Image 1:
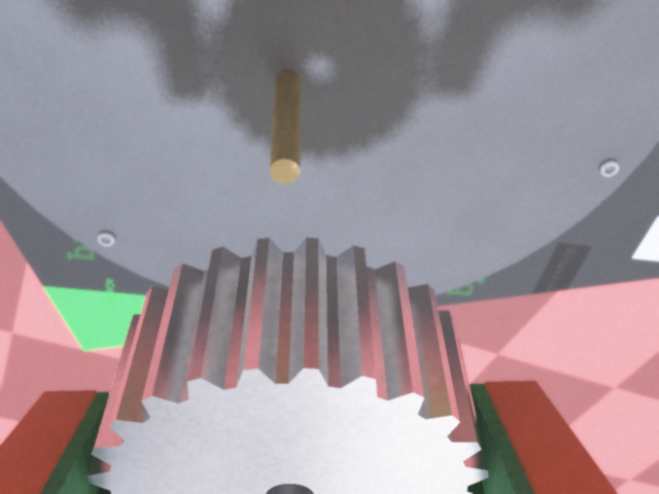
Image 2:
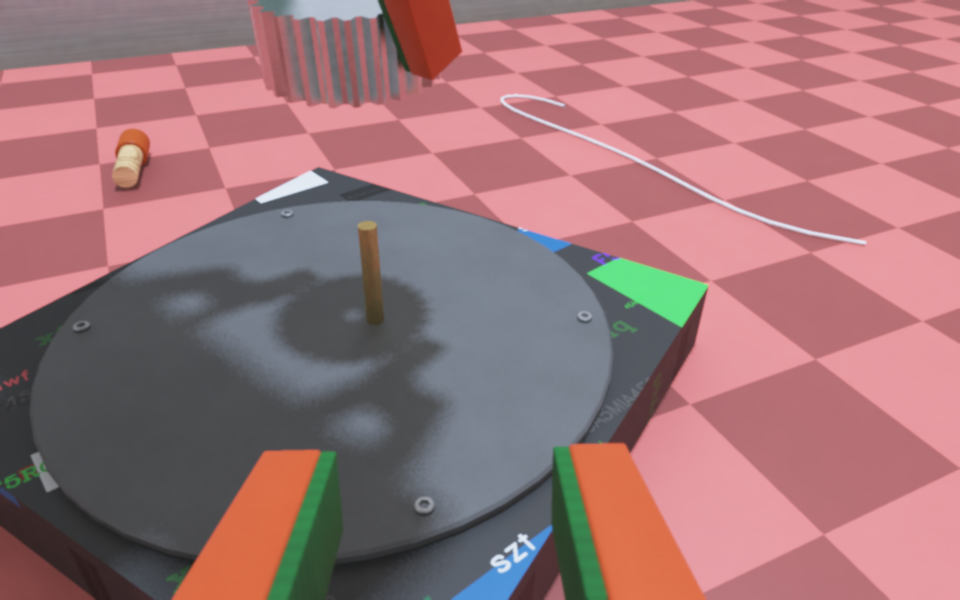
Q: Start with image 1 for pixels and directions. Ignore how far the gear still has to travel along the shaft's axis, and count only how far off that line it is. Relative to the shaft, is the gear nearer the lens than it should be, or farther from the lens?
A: Farther
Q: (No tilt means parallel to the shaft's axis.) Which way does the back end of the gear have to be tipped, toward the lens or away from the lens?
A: Away from the lens
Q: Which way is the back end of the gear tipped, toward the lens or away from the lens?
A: Toward the lens
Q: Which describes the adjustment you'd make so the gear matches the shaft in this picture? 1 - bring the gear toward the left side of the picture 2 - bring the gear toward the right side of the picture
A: 1
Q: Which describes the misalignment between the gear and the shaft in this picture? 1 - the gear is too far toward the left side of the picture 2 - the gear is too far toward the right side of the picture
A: 2
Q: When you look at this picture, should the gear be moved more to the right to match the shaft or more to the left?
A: left
